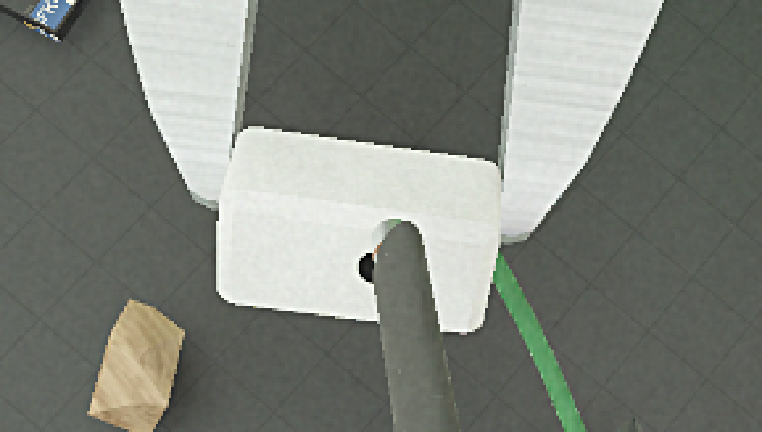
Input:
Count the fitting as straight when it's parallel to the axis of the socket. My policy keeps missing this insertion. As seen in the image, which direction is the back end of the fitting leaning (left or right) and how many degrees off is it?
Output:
Right, 9.6 degrees
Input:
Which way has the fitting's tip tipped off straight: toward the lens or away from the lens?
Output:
Away from the lens, by 4.1°.
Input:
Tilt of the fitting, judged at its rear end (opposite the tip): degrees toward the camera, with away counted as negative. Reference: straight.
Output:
4.1°
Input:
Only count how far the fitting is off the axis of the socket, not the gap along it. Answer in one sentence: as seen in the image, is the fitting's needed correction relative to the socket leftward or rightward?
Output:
Its needed correction is leftward.
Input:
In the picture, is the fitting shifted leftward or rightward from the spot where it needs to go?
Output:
It's shifted rightward.
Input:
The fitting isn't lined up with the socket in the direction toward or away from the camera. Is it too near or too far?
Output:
Too near
